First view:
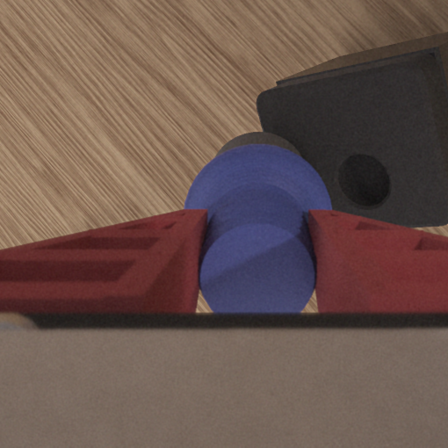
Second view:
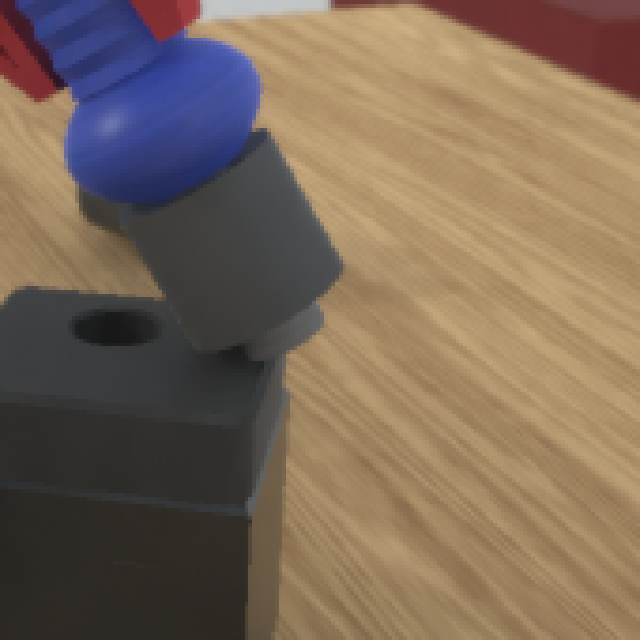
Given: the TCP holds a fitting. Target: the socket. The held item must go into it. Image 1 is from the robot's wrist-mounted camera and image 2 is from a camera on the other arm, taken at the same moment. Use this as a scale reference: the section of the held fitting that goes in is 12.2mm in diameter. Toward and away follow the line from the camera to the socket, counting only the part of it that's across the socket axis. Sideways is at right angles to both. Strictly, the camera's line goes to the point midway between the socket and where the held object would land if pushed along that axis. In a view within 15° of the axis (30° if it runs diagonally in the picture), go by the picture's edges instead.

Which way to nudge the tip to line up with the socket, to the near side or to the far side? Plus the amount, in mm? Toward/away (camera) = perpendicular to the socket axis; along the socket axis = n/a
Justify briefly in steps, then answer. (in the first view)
The first view: tip at [258, 175], socket at [362, 181]
The second view: tip at [287, 339], socket at [116, 326]
Let g be the gap along the axis, d the offset away from the first view's camera, and s the offset downward in the first view
s ≈ -16.0 mm
In the first view it looks 18.1 mm out along the axis: 0.5 g + 0.86 d + 0.1 s = 18.1
In the second view it looks -1.6 mm out along the axis: 0.91 g + 0.09 d + 0.4 s = -1.6
Solving: g = 3.2 mm, d = 21.1 mm
Answer: 21.1 mm to the near side

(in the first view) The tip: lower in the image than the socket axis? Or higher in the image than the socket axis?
Higher

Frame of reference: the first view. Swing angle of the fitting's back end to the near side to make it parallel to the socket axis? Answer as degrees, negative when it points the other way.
-29
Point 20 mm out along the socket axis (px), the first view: [326, 213]
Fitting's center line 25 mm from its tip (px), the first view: [258, 202]
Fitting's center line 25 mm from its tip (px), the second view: [200, 186]
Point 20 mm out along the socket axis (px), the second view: [117, 197]
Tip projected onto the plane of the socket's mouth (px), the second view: [286, 359]
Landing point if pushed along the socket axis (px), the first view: [264, 171]
